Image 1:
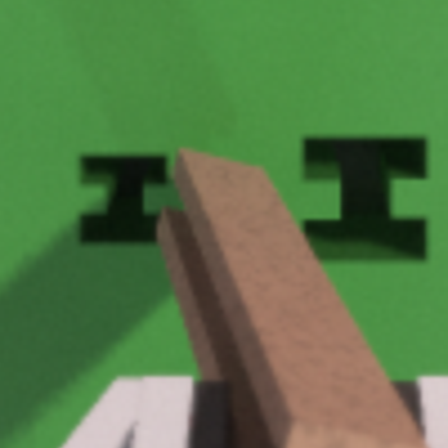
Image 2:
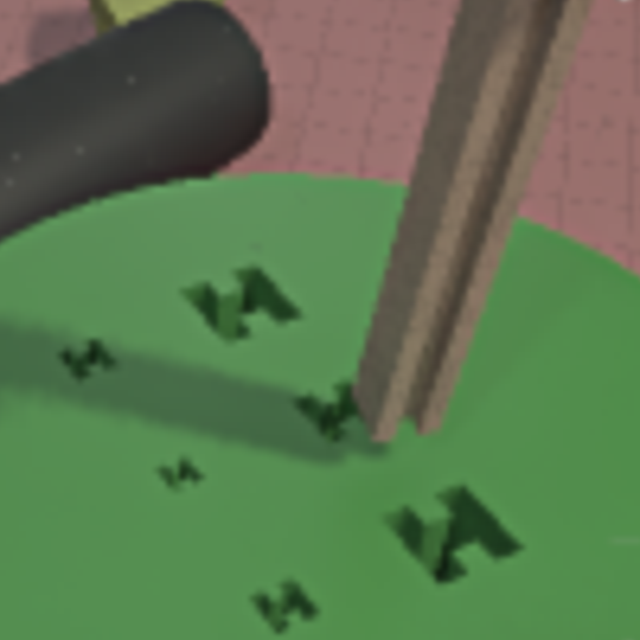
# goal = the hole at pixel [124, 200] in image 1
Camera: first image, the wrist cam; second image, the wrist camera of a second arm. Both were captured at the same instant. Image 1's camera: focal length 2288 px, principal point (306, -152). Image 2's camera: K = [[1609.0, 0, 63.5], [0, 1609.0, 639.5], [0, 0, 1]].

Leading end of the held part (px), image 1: (209, 200)
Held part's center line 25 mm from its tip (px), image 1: (241, 271)
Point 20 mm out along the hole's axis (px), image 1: (107, 247)
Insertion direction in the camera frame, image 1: [-0.02, -0.03, 1.00]
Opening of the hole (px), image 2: (339, 410)
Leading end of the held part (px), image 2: (394, 411)
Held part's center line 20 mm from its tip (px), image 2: (437, 274)
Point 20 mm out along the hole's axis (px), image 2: (366, 265)
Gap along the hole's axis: 6 mm
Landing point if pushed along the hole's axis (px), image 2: (386, 449)
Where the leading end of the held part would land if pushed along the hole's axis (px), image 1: (211, 187)

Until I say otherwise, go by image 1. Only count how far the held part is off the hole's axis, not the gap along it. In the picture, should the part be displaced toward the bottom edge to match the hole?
Yes

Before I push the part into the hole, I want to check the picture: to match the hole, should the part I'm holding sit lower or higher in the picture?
lower

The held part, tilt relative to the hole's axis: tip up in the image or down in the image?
Up

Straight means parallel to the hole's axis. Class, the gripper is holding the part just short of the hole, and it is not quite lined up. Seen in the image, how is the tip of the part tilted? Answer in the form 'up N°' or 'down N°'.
up 2°

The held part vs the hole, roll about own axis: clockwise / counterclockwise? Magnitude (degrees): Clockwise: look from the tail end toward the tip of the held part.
15° clockwise

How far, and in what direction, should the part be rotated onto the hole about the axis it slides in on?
15 degrees counterclockwise

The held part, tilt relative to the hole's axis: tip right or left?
Left

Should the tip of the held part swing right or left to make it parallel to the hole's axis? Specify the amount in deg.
7° right
